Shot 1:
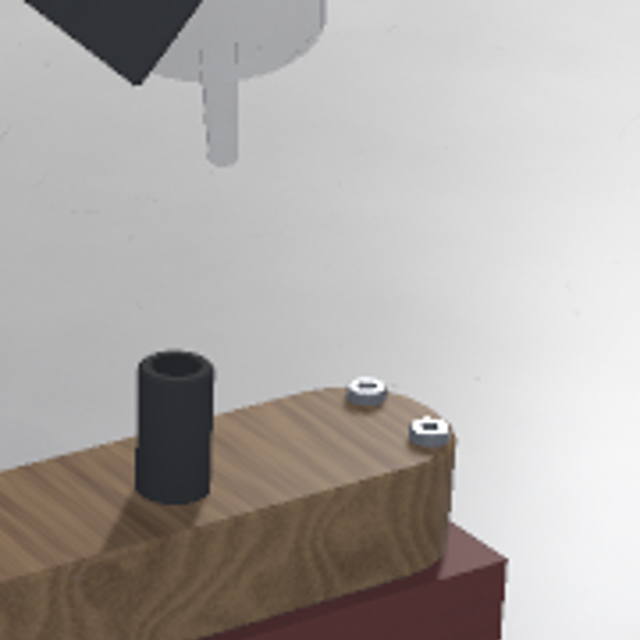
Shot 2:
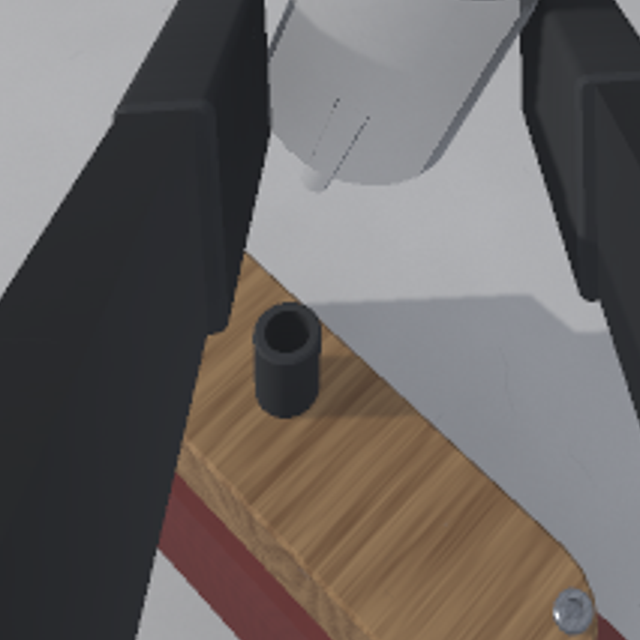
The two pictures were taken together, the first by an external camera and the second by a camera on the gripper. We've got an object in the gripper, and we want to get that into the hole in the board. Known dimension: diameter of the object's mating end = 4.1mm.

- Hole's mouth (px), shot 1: (176, 365)
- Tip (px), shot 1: (223, 157)
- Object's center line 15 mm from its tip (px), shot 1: (217, 36)
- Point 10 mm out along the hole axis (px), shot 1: (178, 281)
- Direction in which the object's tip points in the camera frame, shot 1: [0.04, 0.66, 0.75]
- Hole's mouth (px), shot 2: (287, 331)
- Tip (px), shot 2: (315, 180)
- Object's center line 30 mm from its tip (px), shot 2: (397, 23)
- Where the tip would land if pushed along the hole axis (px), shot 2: (312, 294)
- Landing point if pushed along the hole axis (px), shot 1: (215, 381)

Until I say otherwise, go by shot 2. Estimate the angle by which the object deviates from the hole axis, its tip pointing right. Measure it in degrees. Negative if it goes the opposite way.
-15

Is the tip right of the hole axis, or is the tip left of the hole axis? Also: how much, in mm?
Right, 3.1 mm

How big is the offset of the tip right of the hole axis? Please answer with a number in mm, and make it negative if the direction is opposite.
+3.1

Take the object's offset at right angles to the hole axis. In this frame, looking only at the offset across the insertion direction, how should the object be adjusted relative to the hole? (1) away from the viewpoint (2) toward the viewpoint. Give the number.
2

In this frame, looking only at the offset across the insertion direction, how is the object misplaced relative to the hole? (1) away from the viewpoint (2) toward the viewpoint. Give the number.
1

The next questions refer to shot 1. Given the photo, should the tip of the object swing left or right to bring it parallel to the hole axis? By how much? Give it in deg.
Left, 4°

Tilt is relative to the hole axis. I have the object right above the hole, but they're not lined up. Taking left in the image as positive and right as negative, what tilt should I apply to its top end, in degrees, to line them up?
-4°
